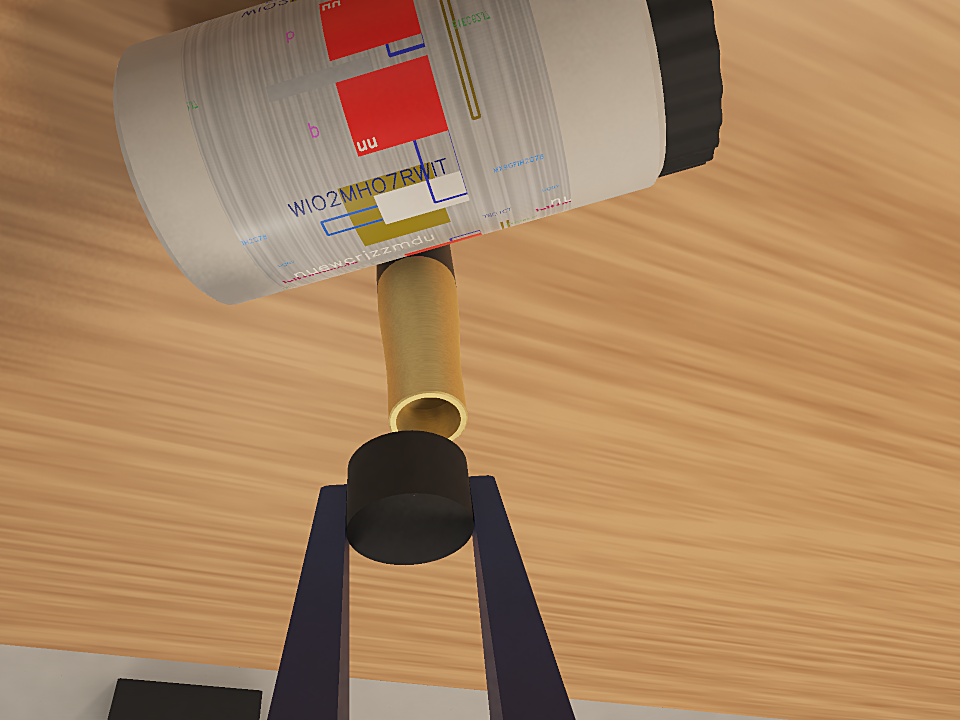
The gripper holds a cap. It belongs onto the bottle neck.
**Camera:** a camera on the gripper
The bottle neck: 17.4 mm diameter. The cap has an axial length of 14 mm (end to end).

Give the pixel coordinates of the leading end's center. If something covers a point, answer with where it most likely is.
x=407, y=467
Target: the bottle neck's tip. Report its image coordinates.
x=428, y=421
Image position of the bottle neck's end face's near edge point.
x=426, y=391
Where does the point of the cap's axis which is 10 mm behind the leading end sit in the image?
x=409, y=512
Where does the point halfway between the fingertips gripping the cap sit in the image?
x=408, y=486
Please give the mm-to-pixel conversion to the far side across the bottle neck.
3.3
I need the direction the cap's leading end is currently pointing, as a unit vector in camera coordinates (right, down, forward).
[-0.10, -0.70, 0.71]
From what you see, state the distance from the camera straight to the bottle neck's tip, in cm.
17.1 cm
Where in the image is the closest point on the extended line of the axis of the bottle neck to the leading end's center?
x=435, y=503
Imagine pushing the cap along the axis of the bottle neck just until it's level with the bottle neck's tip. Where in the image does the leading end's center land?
x=403, y=385
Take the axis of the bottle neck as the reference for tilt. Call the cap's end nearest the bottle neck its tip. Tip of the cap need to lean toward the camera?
No
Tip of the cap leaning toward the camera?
Yes
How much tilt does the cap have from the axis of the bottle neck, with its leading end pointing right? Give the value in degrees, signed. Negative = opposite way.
0.5
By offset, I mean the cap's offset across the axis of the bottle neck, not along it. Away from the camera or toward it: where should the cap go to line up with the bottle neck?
Away from it
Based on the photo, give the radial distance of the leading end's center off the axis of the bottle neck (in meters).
0.0121 m
